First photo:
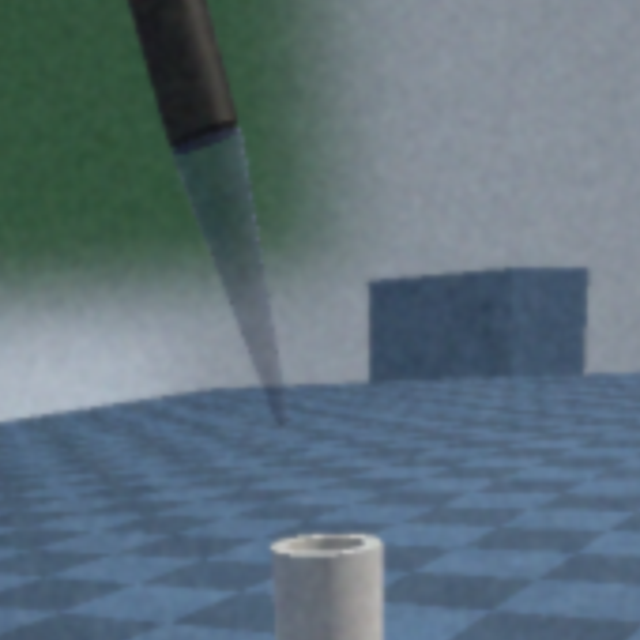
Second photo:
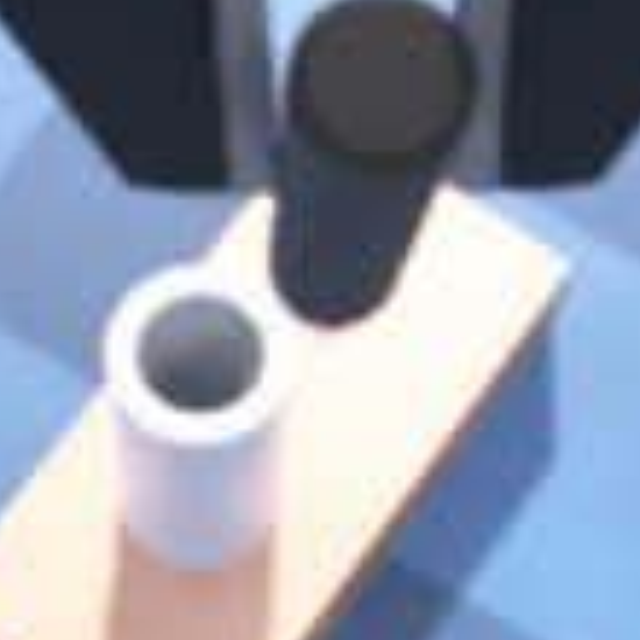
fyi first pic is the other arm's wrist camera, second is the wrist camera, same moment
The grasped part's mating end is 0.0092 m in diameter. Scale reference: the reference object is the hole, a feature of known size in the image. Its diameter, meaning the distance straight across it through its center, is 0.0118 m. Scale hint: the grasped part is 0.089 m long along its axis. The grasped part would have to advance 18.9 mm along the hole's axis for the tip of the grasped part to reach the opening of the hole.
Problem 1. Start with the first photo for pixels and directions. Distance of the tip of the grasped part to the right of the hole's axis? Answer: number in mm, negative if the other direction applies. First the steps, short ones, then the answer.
Bottom at (283, 422), hole at (325, 544)
Gap along the axis ≈ 18.9 mm
Pushed straight in, it lands at (289, 558)
Its miss has a component of 37.4 px left
Scale that way ≈ 6.88 px/mm
Offset = 37.4 / 6.88 = 5.4 mm
=> -5.4

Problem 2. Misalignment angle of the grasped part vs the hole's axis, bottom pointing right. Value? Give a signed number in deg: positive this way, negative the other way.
+13

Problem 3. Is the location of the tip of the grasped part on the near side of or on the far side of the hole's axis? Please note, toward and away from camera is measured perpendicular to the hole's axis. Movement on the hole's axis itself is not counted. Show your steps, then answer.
The first photo: bottom at (283, 422), hole at (325, 544)
The second photo: bottom at (313, 337), hole at (200, 353)
Let g be the gap along the axis, d the offset away from the first photo's camera, and s the offset to the right in the first photo
s ≈ -5.4 mm
In the first photo it looks 16.8 mm out along the axis: 0.98 g + 0.19 d = 16.8
In the second photo it looks 9.1 mm across the axis (right is positive): -1.0 d + 0.05 s = 9.1
Solving: g = 19.0 mm, d = -9.4 mm
=> Near side

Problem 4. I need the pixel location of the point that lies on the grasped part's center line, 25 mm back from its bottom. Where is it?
(230, 232)

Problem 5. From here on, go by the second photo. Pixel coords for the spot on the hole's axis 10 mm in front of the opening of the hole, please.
(200, 310)

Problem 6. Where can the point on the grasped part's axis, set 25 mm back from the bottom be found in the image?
(326, 289)

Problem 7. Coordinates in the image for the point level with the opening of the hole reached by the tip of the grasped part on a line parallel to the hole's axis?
(304, 416)

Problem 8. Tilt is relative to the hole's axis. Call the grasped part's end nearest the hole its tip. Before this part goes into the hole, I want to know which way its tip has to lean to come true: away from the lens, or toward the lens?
Toward the lens
